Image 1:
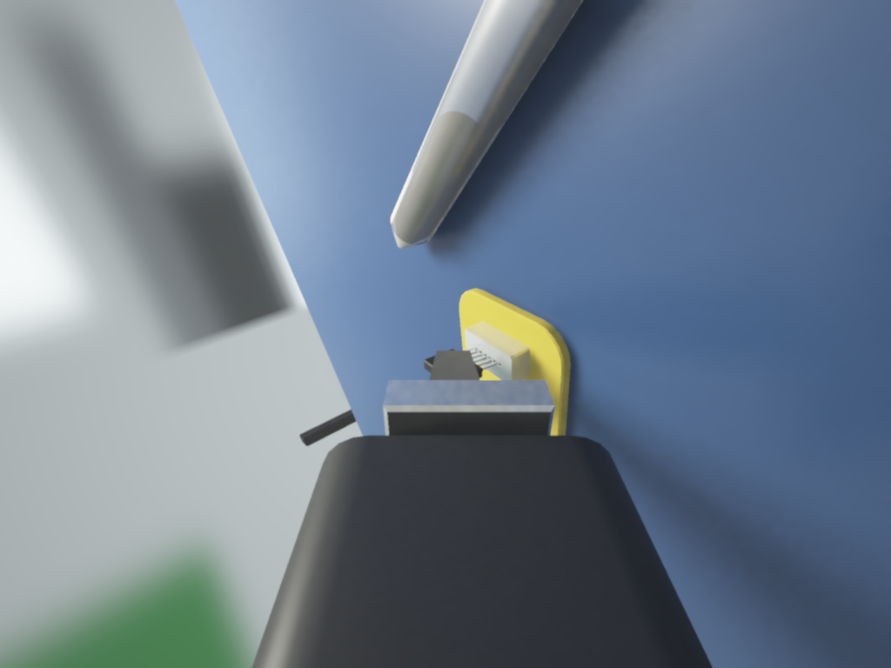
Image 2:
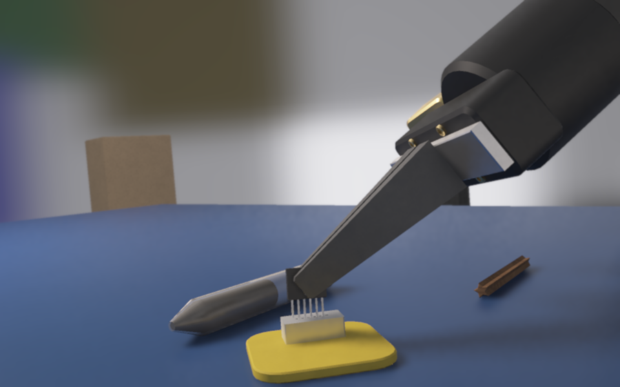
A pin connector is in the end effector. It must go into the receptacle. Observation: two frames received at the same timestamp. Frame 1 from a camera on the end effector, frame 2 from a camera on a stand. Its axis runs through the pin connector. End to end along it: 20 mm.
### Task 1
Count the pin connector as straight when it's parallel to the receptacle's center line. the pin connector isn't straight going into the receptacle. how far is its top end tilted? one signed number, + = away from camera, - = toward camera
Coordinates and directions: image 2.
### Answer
+7°

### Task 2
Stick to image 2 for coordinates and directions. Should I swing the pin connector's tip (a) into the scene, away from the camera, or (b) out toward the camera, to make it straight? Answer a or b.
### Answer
a

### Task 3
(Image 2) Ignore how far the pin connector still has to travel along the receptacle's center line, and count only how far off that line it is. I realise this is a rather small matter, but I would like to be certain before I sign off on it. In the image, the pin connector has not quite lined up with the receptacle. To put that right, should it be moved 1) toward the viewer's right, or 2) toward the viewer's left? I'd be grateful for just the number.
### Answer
1

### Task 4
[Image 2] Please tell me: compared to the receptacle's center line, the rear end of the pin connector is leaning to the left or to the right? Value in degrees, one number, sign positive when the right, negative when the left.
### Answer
1
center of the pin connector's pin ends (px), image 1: (483, 355)
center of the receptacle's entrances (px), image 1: (487, 356)
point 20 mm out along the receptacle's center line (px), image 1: (441, 380)
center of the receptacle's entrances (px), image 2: (311, 316)
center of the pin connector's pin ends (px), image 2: (308, 316)
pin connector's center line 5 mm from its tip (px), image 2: (307, 304)
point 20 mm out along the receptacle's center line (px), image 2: (308, 269)
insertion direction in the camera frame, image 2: [0.08, 1.00, 0.04]
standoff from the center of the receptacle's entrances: 0.4 mm
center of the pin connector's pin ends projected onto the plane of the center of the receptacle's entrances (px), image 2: (308, 317)
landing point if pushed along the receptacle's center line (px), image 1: (484, 355)

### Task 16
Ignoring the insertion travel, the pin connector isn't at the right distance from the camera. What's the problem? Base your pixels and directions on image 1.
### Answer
It's too far from the camera.

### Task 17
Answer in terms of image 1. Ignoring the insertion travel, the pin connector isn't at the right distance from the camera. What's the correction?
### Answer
Bring it closer to the camera.

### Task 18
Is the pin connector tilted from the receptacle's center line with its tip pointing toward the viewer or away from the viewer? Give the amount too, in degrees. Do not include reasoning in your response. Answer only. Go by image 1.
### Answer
away, 6 degrees

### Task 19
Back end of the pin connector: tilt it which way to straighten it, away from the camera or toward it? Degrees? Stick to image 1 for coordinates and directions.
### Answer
Away from the camera, 6°
